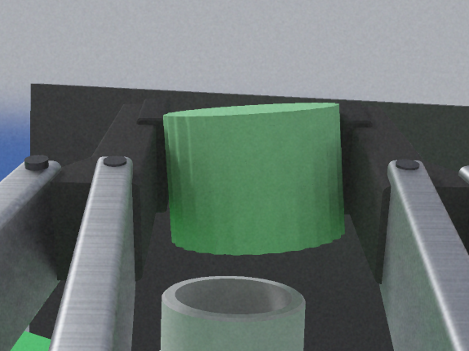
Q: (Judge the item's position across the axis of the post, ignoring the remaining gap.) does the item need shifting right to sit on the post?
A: no
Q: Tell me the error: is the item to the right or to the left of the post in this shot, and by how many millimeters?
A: To the right, 5.3 millimeters
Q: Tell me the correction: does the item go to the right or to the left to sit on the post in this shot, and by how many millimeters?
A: To the left, 5.3 millimeters
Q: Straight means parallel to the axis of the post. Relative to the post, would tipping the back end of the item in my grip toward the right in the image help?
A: Yes
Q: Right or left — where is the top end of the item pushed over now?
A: It is pushed over to the left.
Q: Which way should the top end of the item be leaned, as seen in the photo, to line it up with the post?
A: Right
